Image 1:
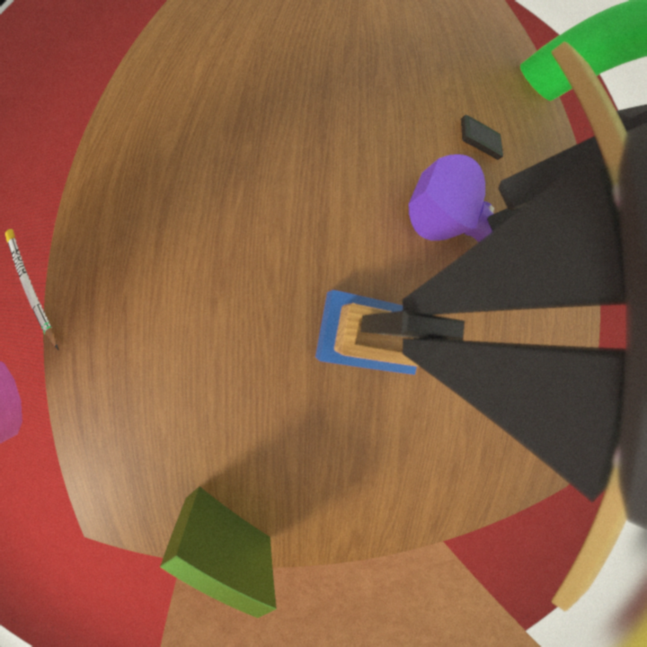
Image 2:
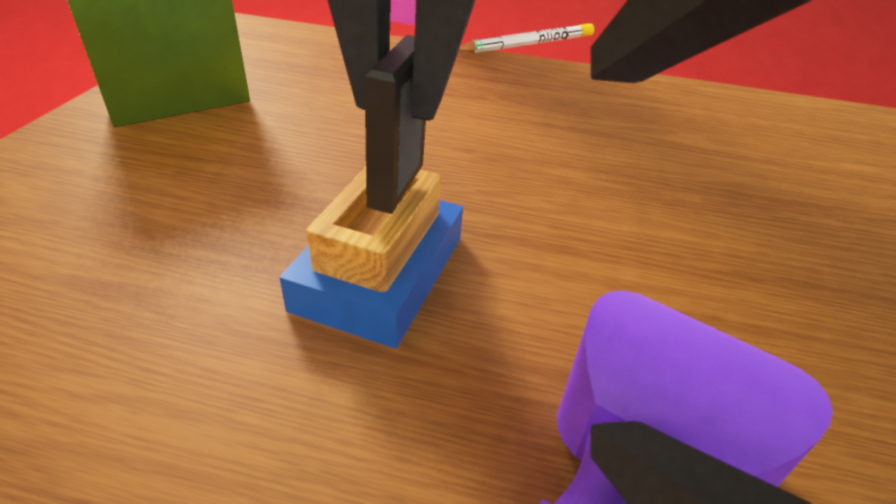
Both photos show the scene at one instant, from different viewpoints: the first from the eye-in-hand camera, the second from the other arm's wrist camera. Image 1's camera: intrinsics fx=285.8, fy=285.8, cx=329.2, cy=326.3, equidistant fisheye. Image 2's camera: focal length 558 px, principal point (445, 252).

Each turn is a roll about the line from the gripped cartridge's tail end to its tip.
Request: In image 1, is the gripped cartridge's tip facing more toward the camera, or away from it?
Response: away
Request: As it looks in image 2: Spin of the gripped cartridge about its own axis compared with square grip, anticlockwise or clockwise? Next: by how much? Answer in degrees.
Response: clockwise, 6.4 degrees
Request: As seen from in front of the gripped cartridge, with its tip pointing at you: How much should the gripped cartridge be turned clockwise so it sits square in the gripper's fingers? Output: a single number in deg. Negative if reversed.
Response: 6.4
